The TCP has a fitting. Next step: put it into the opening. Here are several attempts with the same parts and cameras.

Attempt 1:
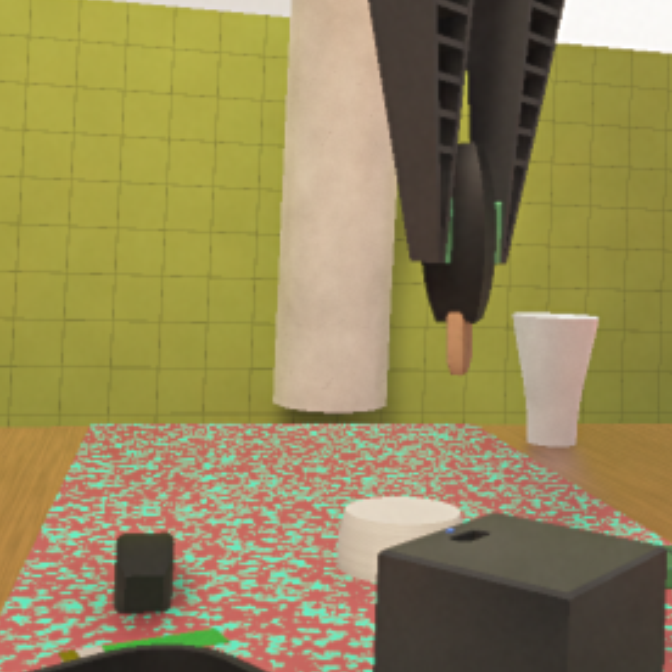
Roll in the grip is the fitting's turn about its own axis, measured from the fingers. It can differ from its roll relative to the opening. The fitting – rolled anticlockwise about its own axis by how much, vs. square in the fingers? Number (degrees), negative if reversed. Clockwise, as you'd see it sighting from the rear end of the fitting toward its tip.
21

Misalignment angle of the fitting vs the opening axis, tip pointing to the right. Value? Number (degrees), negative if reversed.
2

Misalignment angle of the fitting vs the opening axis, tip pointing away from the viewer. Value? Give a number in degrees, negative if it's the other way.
4

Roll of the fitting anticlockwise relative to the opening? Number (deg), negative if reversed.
21

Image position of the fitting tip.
(459, 372)

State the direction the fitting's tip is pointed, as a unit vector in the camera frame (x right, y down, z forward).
[0.00, 1.00, 0.02]

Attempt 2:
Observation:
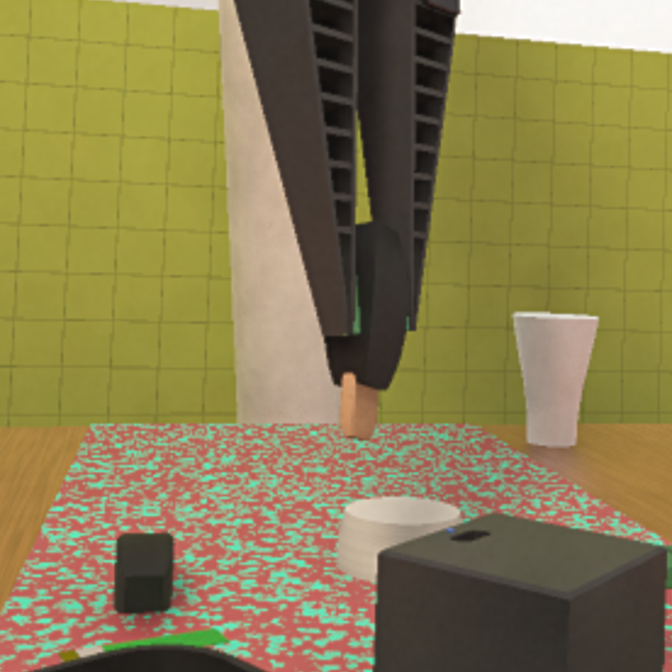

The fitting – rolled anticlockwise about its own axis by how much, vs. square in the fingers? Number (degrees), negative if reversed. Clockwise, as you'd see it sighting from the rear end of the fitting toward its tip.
1

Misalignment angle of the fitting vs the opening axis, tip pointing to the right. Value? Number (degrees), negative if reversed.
-1

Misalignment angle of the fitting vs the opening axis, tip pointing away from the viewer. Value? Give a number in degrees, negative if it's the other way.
-18

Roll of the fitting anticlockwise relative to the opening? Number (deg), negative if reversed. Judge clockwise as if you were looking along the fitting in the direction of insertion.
1

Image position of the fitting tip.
(357, 438)

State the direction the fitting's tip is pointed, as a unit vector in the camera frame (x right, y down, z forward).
[-0.05, 0.94, -0.35]

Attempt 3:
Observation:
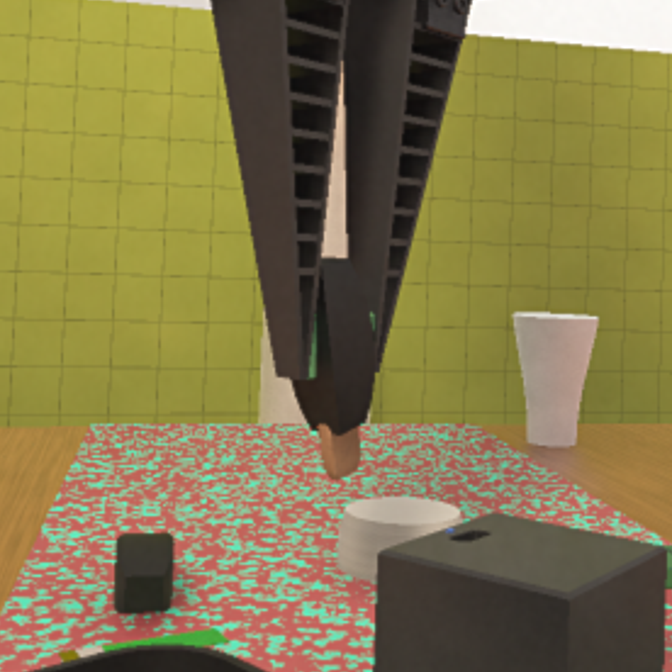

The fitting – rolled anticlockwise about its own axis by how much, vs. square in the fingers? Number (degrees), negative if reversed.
0

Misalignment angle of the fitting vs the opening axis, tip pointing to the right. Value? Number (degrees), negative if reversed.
7

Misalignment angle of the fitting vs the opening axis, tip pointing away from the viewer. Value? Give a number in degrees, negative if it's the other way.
11

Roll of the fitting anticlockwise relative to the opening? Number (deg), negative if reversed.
-2

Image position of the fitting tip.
(343, 474)

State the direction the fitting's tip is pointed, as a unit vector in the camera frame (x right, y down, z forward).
[0.09, 0.98, 0.16]

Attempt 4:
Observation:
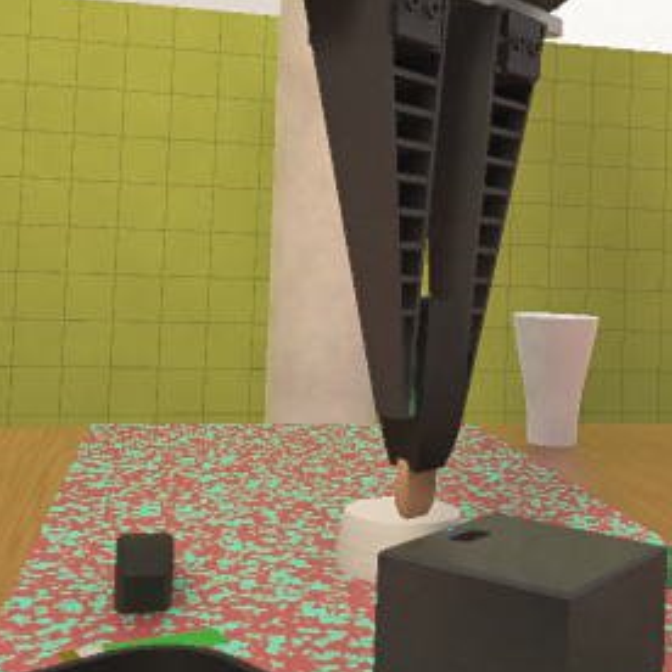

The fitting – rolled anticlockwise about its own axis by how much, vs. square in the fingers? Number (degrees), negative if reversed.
-9

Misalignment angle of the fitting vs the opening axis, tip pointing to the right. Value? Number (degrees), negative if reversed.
-2

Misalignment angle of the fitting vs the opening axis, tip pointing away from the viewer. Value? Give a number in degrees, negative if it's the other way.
4

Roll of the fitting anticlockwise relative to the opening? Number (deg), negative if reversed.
-10

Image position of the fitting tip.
(413, 515)

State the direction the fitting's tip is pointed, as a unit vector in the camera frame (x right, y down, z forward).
[-0.07, 1.00, 0.03]

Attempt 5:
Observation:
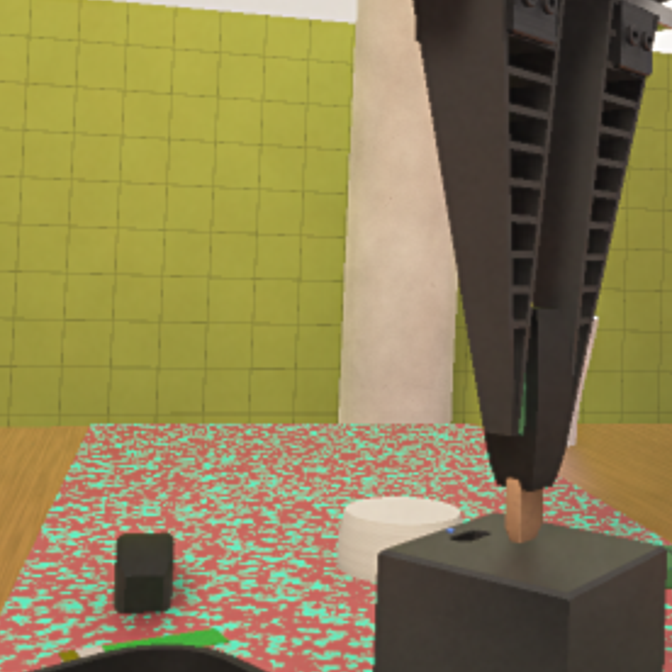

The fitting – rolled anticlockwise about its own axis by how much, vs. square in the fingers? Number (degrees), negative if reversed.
0

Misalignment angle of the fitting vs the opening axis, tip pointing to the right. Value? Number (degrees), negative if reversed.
0

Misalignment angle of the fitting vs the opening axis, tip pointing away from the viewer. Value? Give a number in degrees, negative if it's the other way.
0

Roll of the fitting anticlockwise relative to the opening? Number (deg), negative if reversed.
-3

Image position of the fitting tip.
(523, 539)

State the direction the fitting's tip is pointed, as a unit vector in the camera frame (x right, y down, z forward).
[-0.04, 1.00, -0.04]

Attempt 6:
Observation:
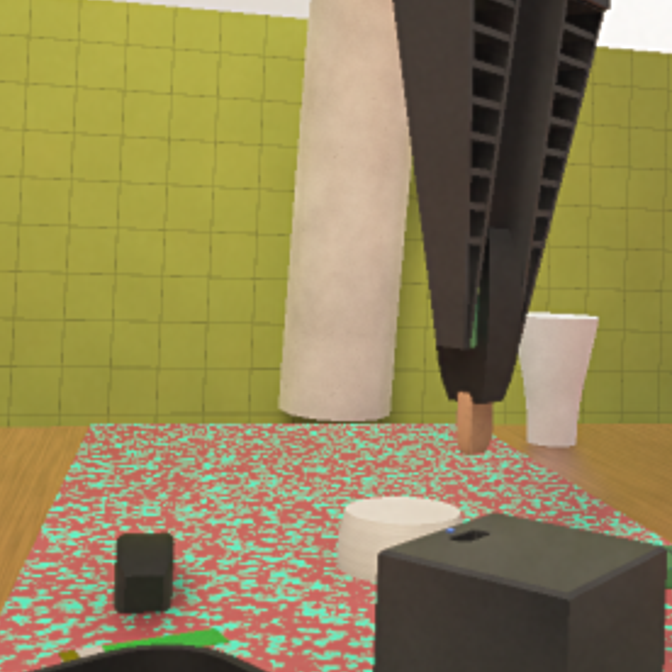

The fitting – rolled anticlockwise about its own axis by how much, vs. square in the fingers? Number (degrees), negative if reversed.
0

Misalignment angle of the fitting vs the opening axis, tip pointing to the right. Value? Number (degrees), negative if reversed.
0

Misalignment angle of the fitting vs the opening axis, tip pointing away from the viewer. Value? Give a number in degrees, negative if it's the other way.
0

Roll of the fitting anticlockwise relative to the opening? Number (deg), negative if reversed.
0

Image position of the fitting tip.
(473, 452)

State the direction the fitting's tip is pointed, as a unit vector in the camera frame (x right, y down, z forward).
[-0.04, 1.00, -0.04]

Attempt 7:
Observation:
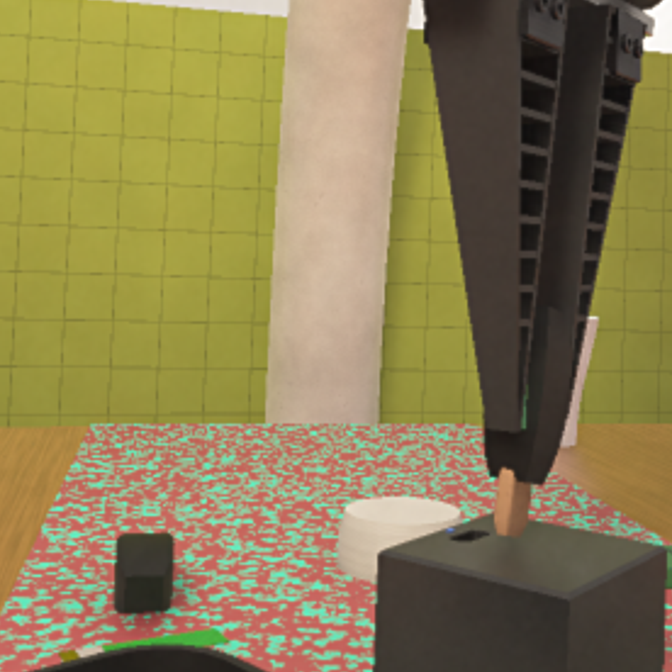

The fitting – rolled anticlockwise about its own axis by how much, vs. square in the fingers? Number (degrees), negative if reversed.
0

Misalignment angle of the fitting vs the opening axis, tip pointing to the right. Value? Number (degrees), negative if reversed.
-6

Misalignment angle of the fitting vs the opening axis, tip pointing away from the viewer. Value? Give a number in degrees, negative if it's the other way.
-12

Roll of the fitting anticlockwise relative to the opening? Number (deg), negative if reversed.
3

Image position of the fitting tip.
(508, 535)

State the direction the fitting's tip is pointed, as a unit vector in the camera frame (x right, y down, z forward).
[-0.16, 0.96, -0.24]

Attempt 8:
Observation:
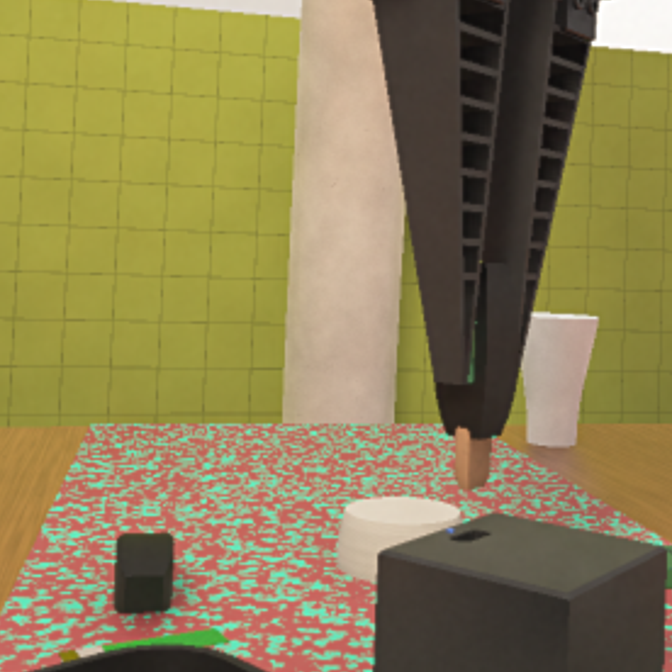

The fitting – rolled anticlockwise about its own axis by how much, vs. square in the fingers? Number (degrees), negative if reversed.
0

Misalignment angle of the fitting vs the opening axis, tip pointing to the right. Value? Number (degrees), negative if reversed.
0

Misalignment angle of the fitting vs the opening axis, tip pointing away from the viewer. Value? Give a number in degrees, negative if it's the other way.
0

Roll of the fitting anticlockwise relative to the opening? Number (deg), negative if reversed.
0

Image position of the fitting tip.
(472, 487)

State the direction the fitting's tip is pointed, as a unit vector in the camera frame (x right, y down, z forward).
[-0.04, 1.00, -0.04]
